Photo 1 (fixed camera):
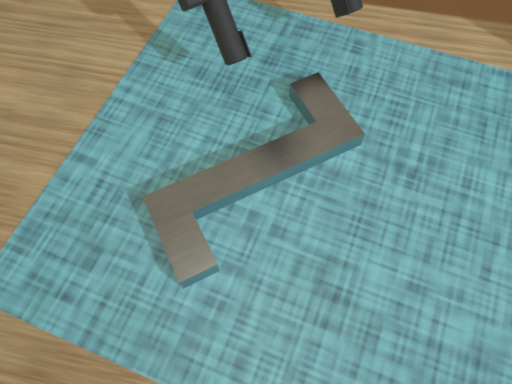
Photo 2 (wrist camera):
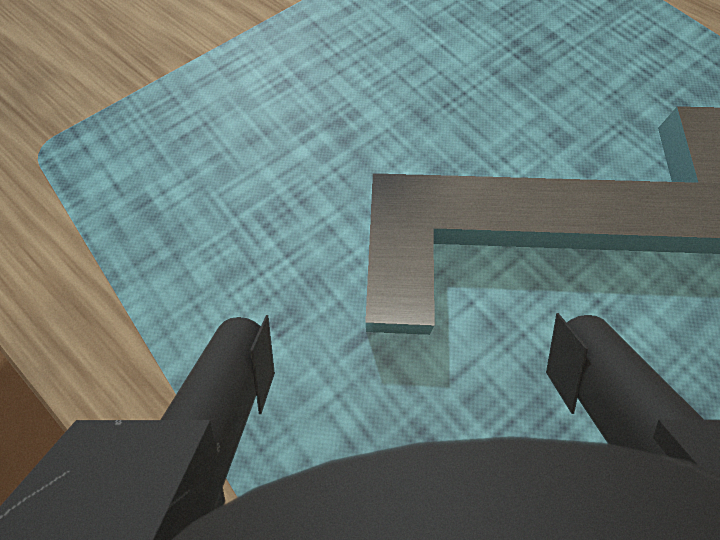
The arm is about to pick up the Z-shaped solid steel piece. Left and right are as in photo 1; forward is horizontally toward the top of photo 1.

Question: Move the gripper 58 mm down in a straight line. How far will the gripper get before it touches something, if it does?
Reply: About 34 mm
